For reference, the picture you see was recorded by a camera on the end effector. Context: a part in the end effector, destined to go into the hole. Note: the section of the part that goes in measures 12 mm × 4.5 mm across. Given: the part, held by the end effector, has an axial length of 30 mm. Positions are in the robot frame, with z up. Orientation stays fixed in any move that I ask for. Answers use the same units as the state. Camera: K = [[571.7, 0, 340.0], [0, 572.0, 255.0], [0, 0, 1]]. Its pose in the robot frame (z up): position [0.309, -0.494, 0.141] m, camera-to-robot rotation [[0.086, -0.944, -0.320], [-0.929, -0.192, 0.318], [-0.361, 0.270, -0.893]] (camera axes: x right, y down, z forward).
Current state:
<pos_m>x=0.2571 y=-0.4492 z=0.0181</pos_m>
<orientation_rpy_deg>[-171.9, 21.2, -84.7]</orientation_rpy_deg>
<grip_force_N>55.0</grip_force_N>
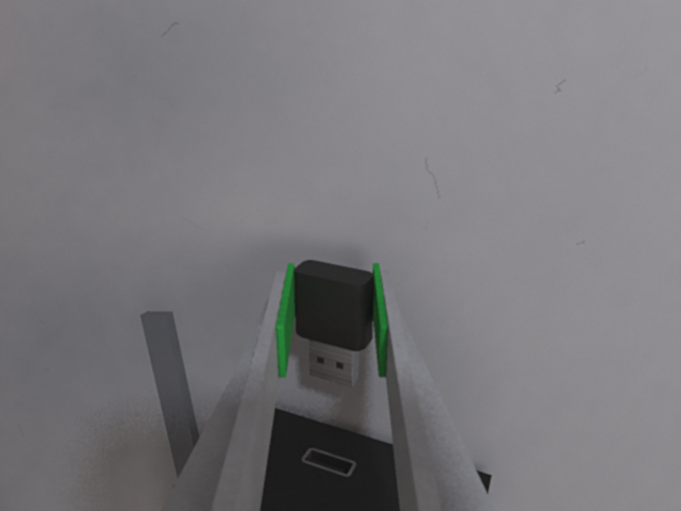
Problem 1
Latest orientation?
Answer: [-171.9, 21.2, -84.7]
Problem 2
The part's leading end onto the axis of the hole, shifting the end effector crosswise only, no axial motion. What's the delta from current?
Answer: x=0.0000 y=-0.0005 z=-0.0008
